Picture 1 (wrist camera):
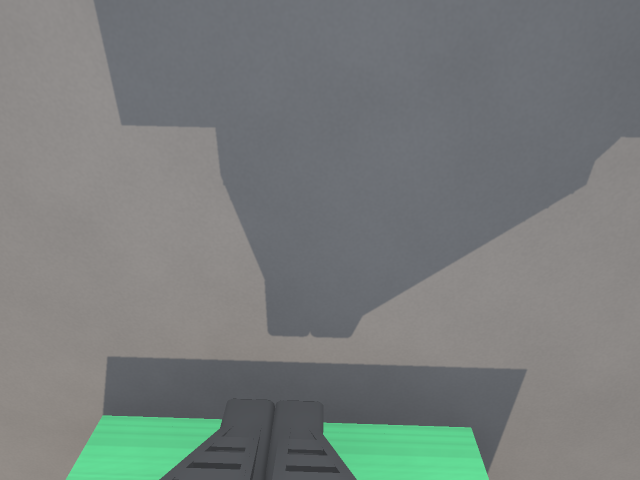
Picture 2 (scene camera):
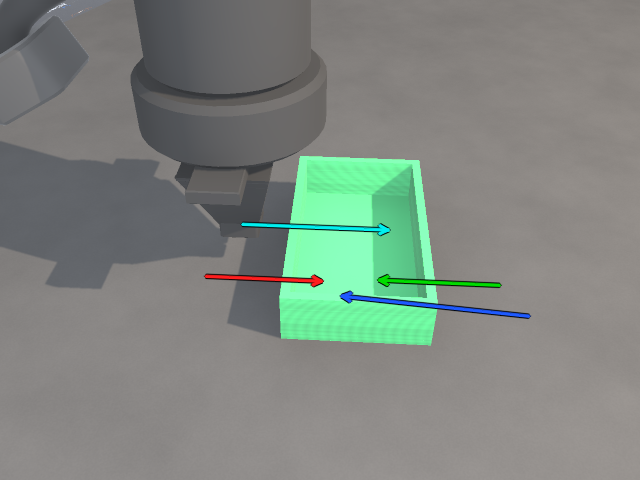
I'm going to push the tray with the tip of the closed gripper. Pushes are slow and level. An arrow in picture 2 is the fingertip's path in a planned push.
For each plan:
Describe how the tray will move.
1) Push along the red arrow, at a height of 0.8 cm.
It slides, and turns counterclockwise by about 15° (seen from above).
